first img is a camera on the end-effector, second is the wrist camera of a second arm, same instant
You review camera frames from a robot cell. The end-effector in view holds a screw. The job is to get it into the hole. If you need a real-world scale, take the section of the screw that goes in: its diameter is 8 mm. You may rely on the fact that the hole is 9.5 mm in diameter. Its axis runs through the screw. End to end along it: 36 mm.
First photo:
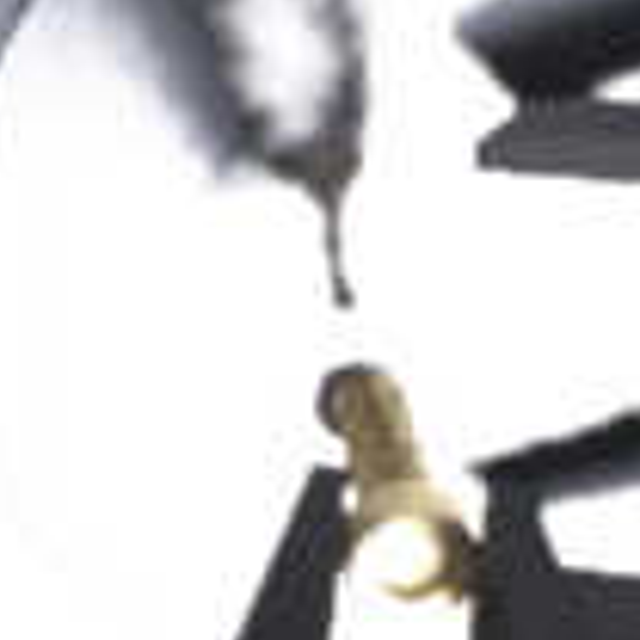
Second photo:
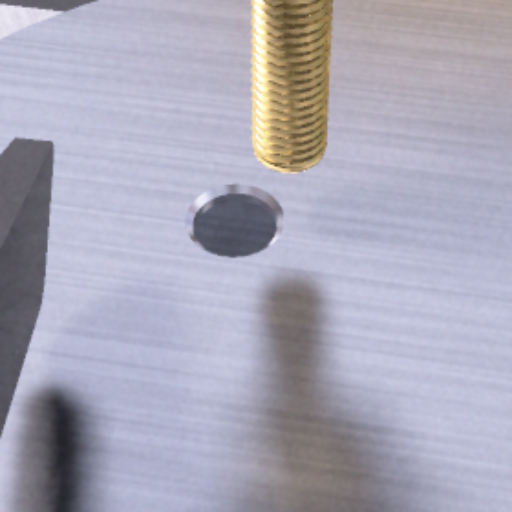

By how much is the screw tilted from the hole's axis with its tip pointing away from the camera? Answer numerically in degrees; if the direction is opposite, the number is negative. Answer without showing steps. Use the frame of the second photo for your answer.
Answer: 2
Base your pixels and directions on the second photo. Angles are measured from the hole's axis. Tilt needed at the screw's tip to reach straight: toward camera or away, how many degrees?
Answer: Toward, 2°
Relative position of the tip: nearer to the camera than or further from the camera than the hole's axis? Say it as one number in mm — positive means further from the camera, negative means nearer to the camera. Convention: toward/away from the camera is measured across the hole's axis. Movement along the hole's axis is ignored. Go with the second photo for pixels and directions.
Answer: -1.1
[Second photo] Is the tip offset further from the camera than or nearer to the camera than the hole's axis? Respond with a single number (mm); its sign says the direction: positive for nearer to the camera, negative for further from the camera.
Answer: 1.1
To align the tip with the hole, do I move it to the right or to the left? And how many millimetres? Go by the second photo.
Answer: 6.1 mm left
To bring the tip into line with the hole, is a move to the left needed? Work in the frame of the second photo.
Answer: Yes
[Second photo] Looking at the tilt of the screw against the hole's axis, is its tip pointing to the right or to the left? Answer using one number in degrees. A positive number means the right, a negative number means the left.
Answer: -1
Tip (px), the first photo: [369, 401]
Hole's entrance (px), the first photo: [357, 401]
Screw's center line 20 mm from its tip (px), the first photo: [392, 488]
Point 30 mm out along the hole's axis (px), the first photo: [379, 537]
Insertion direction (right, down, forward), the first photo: [-0.08, -0.44, 0.90]
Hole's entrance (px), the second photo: [234, 220]
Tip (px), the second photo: [289, 147]
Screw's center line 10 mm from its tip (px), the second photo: [290, 79]
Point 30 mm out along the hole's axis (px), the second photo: [224, 15]
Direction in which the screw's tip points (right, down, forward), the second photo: [0.00, 0.71, 0.70]
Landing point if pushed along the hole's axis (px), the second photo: [290, 225]
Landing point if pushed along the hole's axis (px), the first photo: [360, 352]
